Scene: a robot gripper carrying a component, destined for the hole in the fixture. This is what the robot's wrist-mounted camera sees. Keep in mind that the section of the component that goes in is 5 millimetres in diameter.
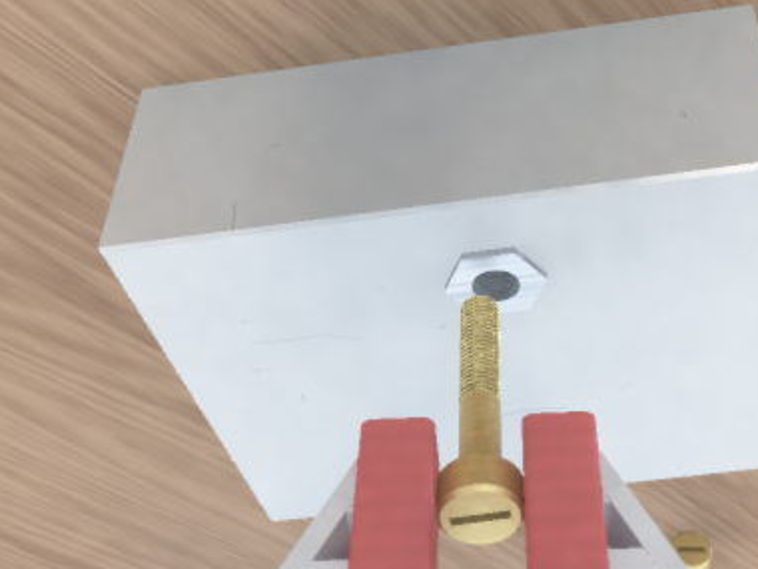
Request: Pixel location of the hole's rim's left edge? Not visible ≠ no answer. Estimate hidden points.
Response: (471, 286)
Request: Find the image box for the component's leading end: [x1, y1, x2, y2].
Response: [460, 294, 498, 323]
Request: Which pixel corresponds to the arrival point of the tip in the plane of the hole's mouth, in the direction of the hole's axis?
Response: (479, 281)
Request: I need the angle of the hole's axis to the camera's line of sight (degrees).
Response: 50 degrees
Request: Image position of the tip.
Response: (479, 309)
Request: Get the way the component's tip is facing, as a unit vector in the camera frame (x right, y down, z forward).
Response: [-0.04, -0.61, 0.79]
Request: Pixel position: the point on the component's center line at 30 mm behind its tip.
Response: (480, 489)
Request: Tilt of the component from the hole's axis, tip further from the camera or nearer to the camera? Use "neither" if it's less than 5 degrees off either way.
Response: Further
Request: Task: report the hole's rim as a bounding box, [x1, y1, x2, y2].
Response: [471, 270, 520, 301]
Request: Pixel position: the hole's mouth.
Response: (495, 286)
